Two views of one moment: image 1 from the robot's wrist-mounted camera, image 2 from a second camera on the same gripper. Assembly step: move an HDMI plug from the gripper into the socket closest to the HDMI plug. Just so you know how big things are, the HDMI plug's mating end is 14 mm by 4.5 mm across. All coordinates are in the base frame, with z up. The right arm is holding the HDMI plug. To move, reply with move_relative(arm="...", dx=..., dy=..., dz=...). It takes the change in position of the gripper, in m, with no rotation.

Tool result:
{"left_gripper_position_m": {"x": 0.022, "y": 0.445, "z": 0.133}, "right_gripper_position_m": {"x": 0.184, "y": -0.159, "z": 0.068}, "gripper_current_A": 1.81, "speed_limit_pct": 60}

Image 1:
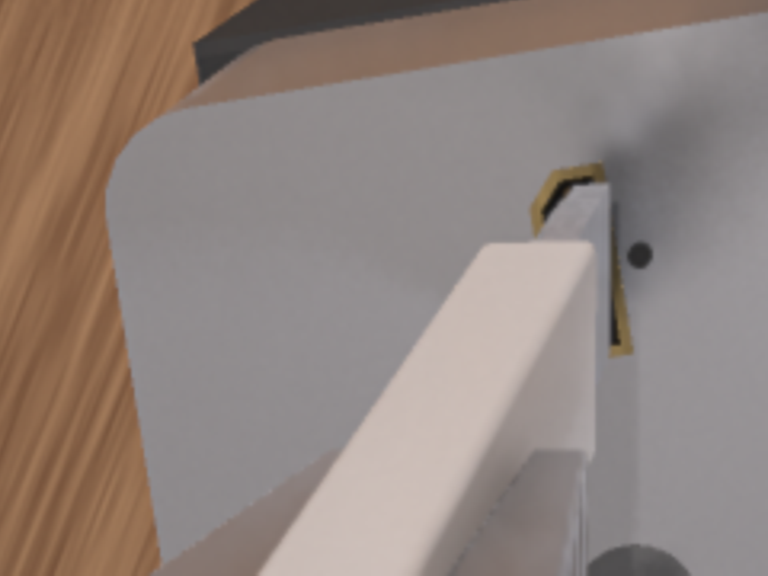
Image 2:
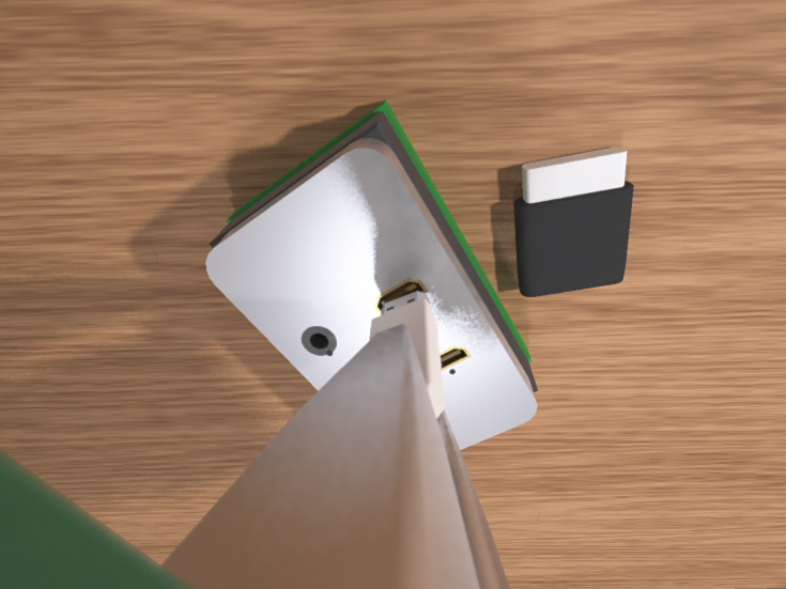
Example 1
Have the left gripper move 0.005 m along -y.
move_relative(arm="left", dx=0.000, dy=-0.005, dz=0.000)
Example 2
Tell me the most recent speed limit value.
60%
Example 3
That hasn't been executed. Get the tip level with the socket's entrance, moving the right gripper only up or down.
move_relative(arm="right", dx=0.000, dy=0.000, dz=-0.003)
